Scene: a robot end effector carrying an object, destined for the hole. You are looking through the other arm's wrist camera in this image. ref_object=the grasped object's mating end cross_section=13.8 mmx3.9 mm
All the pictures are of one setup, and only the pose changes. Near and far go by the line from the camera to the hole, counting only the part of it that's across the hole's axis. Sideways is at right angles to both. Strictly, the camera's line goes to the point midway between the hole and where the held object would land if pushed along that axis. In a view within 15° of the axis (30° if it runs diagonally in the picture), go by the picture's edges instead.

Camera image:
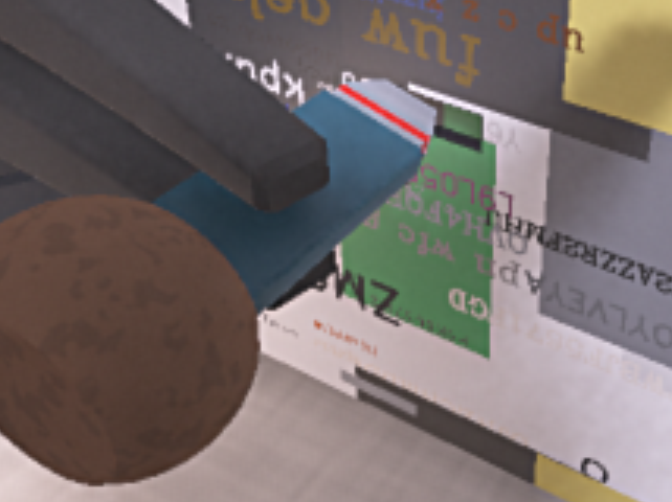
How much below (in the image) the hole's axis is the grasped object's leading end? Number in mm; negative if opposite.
-3.7
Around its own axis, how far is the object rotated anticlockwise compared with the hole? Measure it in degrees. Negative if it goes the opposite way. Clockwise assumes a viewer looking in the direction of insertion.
-16.3
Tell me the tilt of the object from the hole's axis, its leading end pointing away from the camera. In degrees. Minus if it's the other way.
1.2
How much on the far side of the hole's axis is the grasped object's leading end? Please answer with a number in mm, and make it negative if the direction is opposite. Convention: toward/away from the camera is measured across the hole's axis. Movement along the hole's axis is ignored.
0.2
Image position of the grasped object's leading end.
[409, 101]

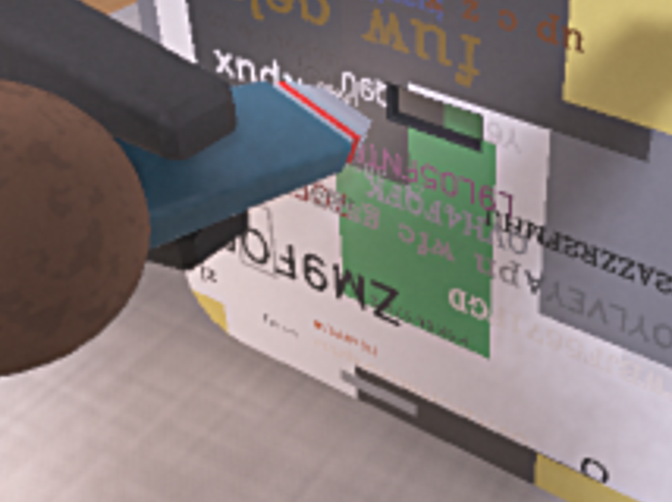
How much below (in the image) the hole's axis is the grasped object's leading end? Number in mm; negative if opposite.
-7.6
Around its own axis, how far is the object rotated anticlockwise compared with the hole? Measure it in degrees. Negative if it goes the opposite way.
-15.9
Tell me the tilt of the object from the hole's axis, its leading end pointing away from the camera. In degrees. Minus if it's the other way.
11.0
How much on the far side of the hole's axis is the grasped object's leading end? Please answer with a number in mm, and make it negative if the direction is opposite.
7.2
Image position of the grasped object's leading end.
[345, 112]
